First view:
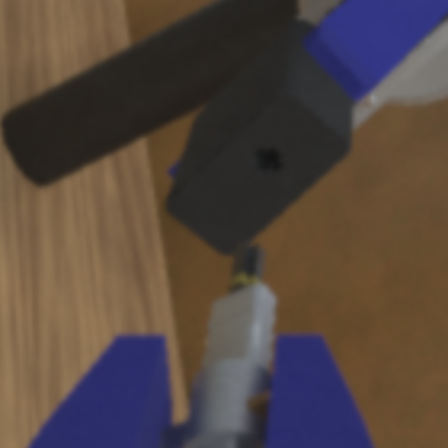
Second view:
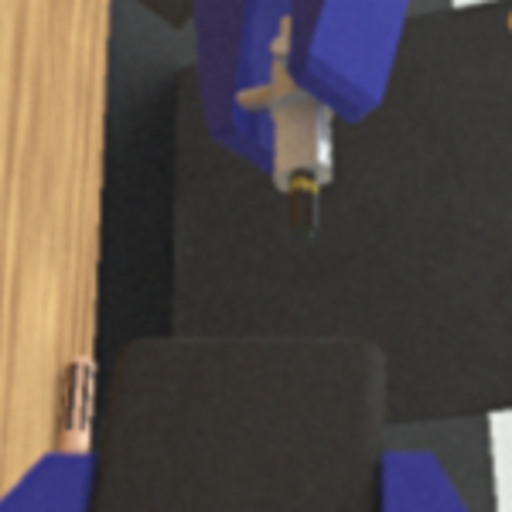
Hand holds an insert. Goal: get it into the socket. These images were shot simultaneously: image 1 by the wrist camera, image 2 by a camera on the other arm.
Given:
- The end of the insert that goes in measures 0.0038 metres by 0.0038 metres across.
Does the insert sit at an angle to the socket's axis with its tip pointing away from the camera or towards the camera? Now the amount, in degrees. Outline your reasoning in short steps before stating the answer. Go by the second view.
Tip at (303, 230)
20 mm back along its center line: (302, 128)
If it were straight, that would be at (309, 136)
The difference has a component of 8.4 px towards the camera
At about 5.21 px/mm, that's 8.4 / 5.21 = 1.6 mm
Its back end leans asin(1.6 / 20) = 5° that way, so its tip points away from the camera
=> 5 degrees away

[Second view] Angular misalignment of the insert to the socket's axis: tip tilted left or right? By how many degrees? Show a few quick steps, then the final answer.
Tip at (303, 230)
20 mm back along its center line: (302, 128)
If it were straight, that would be at (309, 136)
The difference has a component of 7.6 px left
At about 6.75 px/mm, that's 7.6 / 6.75 = 1.1 mm
Its back end leans asin(1.1 / 20) = 3° that way, so its tip points right
=> 3 degrees right

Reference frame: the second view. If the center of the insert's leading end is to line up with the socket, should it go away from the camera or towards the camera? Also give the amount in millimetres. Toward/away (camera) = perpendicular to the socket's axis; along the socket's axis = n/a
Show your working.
The second view: tip at (303, 230), socket at (284, 382)
The first view: tip at (249, 252), socket at (267, 161)
Let g be the gap along the axis, d the offset away from the second view's camera, and s the offset to the right in the second view
s ≈ 0.9 mm
In the second view it looks 20.5 mm out along the axis: 0.79 g - 0.61 d = 20.5
In the first view it looks -0.1 mm across the axis (right is positive): -0.89 d + 0.46 s = -0.1
Solving: g = 26.4 mm, d = 0.6 mm
=> 0.6 mm towards
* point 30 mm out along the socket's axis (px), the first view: (245, 275)
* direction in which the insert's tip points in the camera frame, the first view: [-0.01, -0.52, 0.86]
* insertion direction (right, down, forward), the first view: [0.02, -0.43, 0.90]
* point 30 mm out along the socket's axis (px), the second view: (297, 208)
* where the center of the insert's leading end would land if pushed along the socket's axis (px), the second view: (292, 386)
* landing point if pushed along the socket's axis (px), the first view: (268, 154)

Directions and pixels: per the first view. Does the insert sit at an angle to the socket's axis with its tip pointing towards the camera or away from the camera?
towards

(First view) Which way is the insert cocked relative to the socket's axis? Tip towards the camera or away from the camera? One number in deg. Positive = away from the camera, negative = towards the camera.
-5
